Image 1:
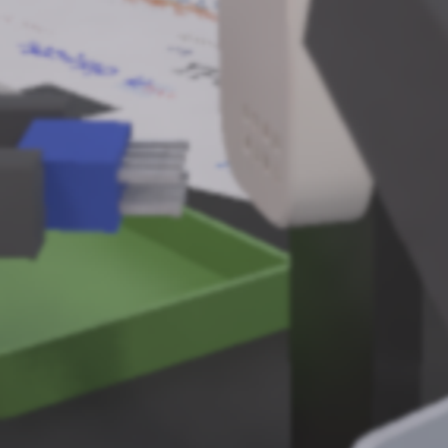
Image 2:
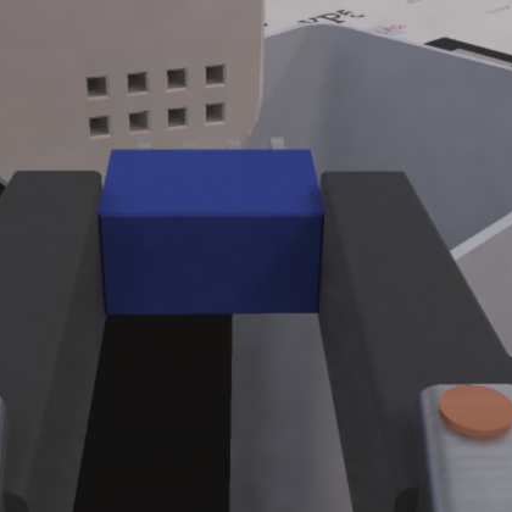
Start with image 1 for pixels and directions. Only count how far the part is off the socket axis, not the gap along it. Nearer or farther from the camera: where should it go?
farther
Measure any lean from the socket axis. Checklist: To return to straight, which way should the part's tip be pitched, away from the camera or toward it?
The tip should be pitched 18° away from the camera.
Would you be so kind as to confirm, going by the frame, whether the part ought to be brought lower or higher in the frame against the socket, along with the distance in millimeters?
Higher, 4.1 mm
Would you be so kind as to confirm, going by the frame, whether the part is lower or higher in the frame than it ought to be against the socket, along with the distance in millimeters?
Lower, 4.1 mm
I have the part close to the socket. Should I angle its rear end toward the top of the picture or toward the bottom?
Bottom
